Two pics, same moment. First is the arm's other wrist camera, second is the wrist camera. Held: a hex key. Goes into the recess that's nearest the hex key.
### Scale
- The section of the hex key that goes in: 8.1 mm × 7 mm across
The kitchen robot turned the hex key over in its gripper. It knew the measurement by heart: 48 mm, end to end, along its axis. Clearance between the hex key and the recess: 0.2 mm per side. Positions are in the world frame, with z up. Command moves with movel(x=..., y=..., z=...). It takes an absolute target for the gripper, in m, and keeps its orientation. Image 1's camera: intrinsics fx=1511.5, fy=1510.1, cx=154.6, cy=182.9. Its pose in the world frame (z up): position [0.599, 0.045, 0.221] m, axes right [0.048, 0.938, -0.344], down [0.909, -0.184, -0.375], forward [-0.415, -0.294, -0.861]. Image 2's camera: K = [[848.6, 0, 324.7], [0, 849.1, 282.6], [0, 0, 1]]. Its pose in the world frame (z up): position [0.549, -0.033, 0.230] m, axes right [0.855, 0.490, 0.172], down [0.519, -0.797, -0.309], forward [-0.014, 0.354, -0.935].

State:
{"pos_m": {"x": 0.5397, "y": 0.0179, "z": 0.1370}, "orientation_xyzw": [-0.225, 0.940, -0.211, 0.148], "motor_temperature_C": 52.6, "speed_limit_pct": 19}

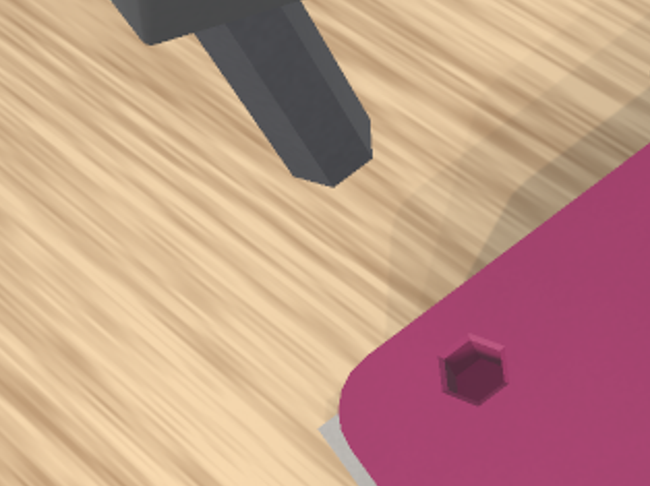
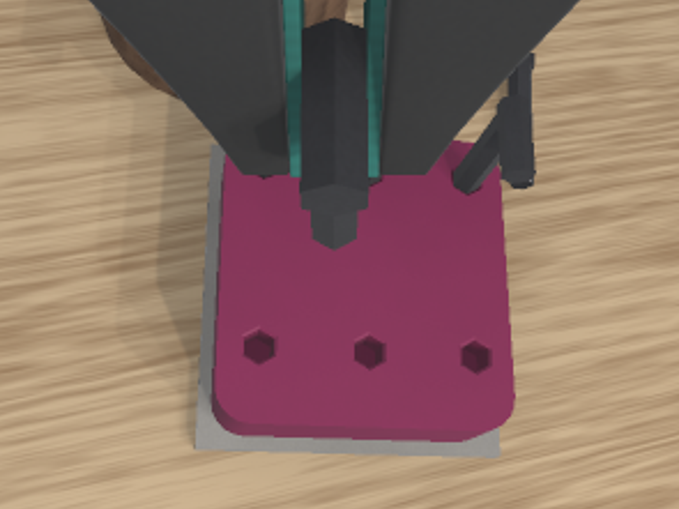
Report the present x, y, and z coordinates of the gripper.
{"x": 0.5397, "y": 0.0179, "z": 0.1370}
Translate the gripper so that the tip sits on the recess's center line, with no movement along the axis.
movel(x=0.5359, y=0.0169, z=0.1370)
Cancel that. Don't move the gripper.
movel(x=0.5397, y=0.0179, z=0.1370)
